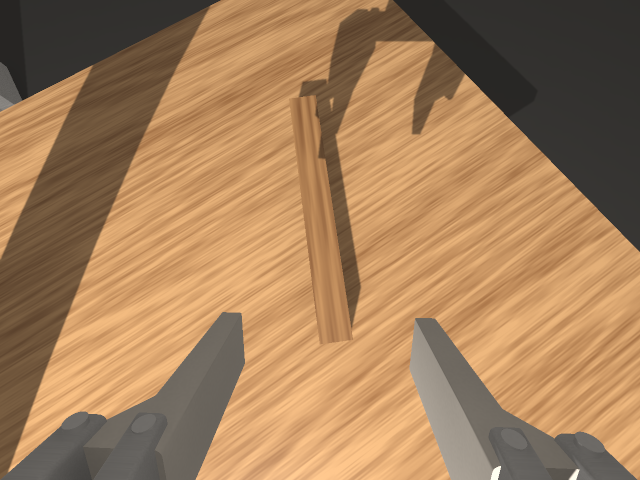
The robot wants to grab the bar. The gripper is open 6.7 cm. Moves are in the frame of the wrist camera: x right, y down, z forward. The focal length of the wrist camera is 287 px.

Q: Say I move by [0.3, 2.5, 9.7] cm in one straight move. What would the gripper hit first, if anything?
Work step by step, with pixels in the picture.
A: Path of the gripper's tip: [326, 341] to [327, 328]
Height above the table: 13.4 cm to 3.3 cm
Nothing is in the way.
Answer: Nothing

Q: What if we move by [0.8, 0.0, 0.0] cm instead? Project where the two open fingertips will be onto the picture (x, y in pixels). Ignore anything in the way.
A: [263, 339] and [432, 344]

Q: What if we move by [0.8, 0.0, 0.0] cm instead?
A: [264, 339] and [433, 344]

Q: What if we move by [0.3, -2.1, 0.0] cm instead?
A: [251, 287] and [420, 292]

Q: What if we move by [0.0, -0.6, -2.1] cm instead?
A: [226, 344] and [433, 351]
